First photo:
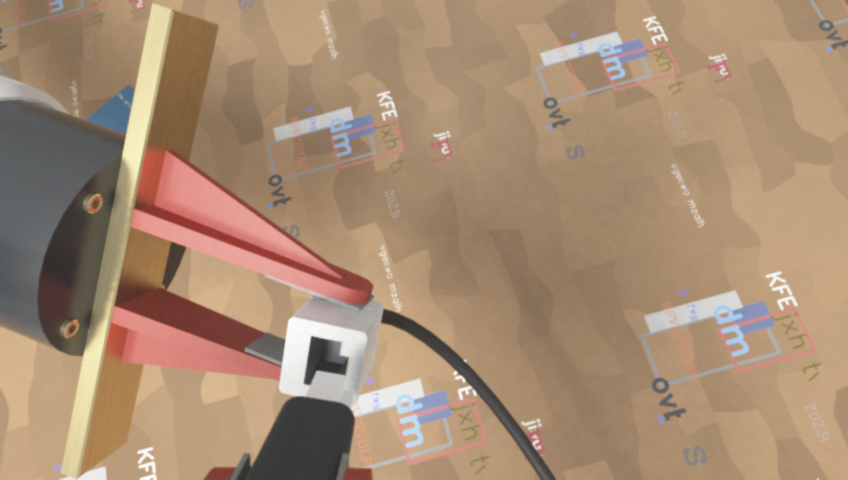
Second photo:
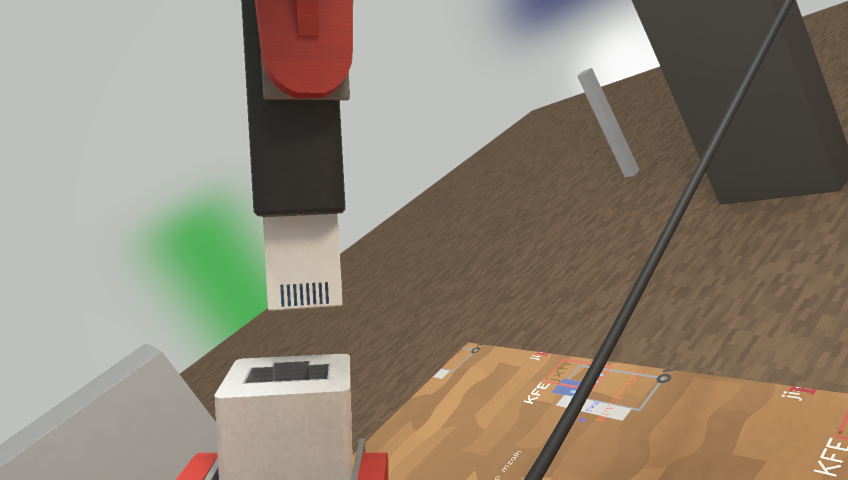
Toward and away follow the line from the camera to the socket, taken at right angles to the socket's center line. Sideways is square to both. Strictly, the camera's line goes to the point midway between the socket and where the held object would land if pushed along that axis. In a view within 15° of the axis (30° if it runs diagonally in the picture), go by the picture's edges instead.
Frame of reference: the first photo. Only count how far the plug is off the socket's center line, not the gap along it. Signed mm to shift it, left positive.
5.1 mm
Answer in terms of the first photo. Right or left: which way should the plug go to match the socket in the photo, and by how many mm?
Left, 5.1 mm
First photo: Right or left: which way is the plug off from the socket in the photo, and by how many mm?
Right, 5.1 mm
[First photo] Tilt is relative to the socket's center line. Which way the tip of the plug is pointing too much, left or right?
It points too much to the left.
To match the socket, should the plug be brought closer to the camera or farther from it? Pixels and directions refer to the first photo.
Closer
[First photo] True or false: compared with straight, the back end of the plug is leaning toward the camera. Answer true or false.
true
